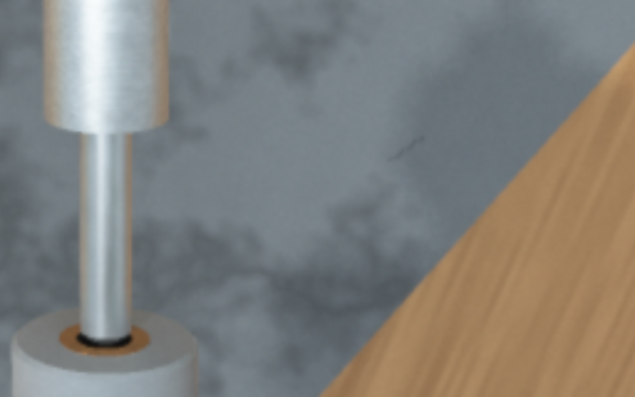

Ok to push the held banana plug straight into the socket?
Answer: Yes. It's lined up and straight, so guide it straight in.
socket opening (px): (104, 338)
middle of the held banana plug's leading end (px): (105, 336)
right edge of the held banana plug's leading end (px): (123, 337)
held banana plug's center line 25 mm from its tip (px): (106, 27)
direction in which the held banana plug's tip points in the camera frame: [0.02, 0.97, 0.22]
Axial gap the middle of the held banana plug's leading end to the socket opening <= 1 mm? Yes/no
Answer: yes
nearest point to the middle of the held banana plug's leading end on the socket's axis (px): (104, 336)
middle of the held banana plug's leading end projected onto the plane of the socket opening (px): (105, 338)
